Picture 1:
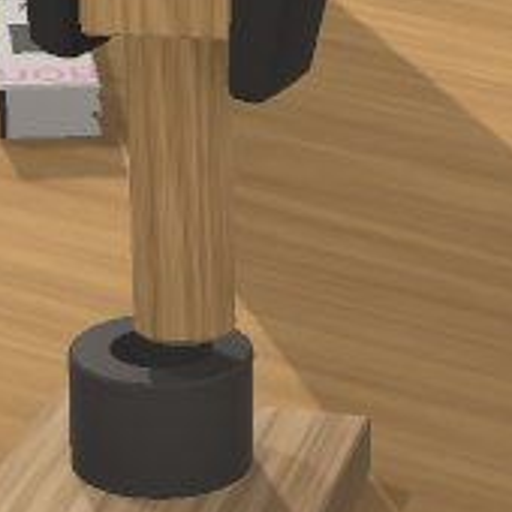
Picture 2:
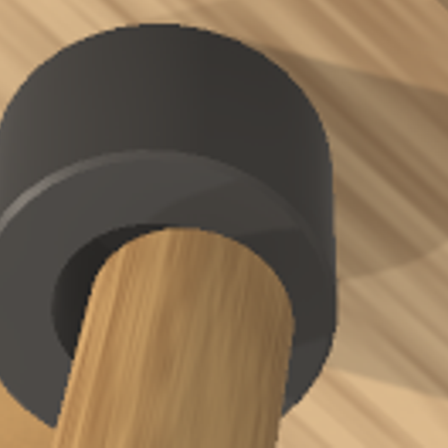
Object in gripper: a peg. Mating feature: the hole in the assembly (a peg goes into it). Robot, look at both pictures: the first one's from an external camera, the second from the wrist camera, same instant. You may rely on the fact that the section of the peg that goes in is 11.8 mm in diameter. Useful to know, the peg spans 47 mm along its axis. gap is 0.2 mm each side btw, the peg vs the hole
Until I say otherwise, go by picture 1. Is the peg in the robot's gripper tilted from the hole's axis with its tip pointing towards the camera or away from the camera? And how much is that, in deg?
6° towards

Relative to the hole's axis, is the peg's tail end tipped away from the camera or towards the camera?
Away

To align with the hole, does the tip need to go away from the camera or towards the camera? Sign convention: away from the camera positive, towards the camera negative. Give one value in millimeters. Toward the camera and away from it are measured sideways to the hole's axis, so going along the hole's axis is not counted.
1.0

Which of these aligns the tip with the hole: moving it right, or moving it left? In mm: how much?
2.8 mm left

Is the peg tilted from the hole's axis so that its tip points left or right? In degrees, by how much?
1° right
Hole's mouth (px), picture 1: (161, 347)
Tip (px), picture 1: (185, 331)
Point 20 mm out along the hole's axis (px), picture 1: (159, 187)
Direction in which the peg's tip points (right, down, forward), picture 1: [-0.01, 0.96, 0.28]
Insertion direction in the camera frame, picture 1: [-0.04, 0.93, 0.37]
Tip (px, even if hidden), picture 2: (192, 310)
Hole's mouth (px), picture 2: (154, 311)
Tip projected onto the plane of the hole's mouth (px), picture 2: (193, 285)
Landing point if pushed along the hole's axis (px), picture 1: (185, 350)

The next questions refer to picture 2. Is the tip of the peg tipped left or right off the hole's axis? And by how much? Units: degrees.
5° right

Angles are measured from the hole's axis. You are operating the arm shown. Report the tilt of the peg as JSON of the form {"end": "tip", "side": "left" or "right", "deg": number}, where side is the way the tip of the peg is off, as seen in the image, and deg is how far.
{"end": "tip", "side": "right", "deg": 5}
